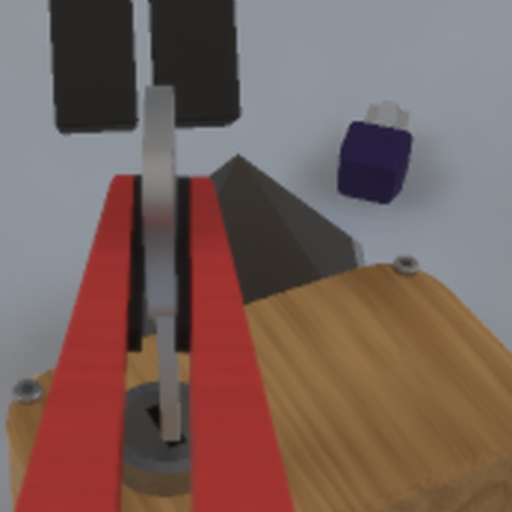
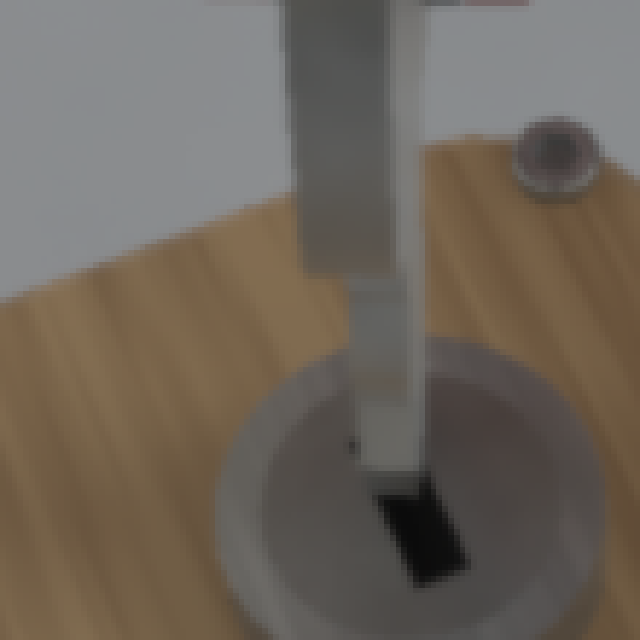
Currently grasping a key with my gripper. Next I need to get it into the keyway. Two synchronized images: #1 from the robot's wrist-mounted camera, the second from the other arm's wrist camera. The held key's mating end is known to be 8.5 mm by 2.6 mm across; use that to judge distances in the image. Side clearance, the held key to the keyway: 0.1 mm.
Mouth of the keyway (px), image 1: (166, 425)
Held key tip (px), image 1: (171, 432)
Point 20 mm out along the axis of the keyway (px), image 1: (168, 329)
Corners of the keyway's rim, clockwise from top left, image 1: (145, 409), (162, 403), (187, 442), (170, 448)
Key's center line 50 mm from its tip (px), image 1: (160, 171)
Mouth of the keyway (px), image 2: (410, 504)
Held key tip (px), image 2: (393, 471)
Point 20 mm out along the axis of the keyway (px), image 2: (379, 288)
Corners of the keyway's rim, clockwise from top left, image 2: (348, 442), (403, 421), (472, 568), (416, 590)
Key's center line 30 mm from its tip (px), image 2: (379, 111)
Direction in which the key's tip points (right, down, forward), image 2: [0.00, 0.51, 0.86]
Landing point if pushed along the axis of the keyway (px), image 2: (394, 474)
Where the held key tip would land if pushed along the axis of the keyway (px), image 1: (171, 433)

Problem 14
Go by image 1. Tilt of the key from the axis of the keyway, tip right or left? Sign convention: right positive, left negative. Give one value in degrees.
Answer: 3

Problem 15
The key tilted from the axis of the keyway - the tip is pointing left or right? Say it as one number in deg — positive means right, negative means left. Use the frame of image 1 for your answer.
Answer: 3

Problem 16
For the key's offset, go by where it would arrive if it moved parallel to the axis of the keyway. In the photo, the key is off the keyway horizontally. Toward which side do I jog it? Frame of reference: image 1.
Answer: The left side

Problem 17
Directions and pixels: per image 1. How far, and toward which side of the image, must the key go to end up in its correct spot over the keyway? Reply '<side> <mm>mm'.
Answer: left 1mm

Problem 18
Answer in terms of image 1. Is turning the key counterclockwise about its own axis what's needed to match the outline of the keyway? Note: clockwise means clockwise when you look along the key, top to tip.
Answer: Yes

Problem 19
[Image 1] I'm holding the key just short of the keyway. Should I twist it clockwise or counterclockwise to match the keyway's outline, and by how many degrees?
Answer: Counterclockwise, 26 degrees.

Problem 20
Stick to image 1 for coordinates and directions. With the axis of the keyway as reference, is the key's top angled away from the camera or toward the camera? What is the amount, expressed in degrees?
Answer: Toward, 1°

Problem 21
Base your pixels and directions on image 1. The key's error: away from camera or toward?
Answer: Toward the camera.

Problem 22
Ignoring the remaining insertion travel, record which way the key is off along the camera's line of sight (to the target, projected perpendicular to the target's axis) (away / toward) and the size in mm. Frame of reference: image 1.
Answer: Toward, 2 mm
